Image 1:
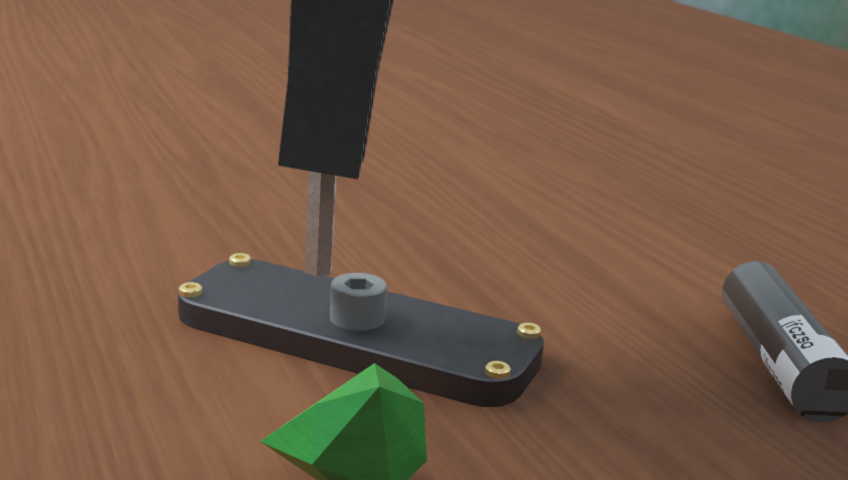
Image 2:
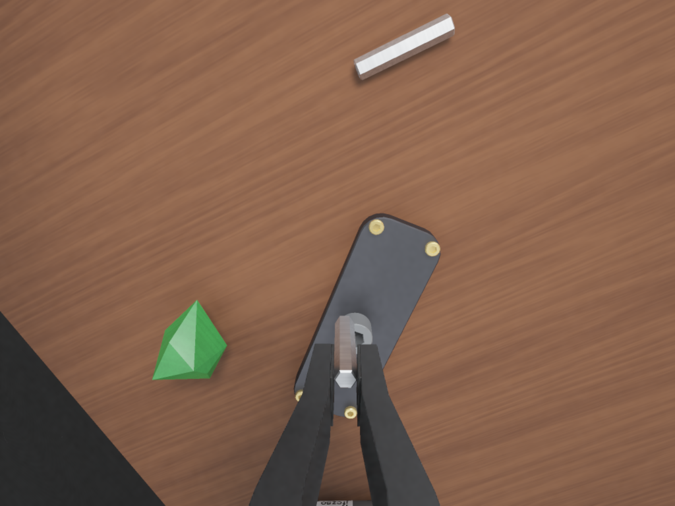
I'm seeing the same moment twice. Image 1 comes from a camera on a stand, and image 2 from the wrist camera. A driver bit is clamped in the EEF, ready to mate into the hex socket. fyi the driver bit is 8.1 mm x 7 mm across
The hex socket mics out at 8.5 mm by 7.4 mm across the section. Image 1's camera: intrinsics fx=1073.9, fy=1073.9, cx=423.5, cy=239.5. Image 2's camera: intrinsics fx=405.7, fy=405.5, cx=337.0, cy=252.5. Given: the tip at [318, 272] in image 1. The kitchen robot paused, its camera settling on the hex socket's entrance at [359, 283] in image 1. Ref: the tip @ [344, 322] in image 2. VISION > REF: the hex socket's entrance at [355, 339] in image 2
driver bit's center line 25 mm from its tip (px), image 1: [322, 184]
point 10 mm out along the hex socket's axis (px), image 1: [360, 250]
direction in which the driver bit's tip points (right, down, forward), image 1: [-0.07, 0.93, 0.35]
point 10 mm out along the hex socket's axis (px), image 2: [355, 352]
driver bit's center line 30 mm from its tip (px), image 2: [345, 364]
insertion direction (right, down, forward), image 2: [0.02, -0.33, 0.94]
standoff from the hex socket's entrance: 5 mm
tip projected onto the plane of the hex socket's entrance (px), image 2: [344, 317]
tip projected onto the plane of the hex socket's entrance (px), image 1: [317, 287]
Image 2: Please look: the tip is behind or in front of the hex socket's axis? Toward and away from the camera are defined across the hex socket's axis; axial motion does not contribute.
in front
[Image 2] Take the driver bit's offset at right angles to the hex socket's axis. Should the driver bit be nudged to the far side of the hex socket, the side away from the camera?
Yes
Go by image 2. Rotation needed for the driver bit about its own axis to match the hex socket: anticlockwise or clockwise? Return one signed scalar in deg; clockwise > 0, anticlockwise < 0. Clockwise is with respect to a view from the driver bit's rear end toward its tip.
21
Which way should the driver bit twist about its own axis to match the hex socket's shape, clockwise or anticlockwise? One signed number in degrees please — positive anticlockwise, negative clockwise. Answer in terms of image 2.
-21
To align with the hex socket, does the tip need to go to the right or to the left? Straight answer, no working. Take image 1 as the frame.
right
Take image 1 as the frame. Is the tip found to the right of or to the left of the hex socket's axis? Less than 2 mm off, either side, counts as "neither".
left
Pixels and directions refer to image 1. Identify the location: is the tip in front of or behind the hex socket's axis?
in front
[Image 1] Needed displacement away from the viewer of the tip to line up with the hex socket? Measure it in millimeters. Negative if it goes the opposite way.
4
